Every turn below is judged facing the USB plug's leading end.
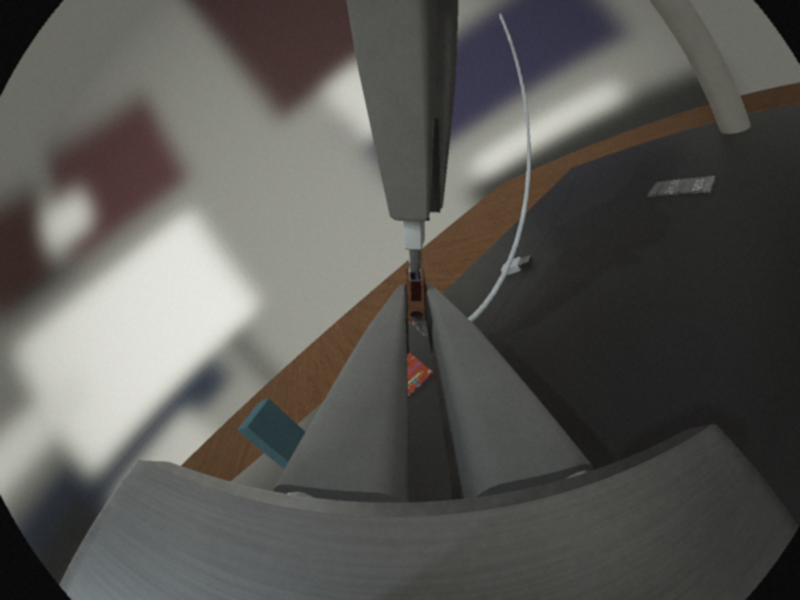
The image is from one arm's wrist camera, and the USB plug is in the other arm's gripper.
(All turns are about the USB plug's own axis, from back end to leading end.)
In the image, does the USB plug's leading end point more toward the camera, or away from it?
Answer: away

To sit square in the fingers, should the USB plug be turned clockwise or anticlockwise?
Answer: anticlockwise
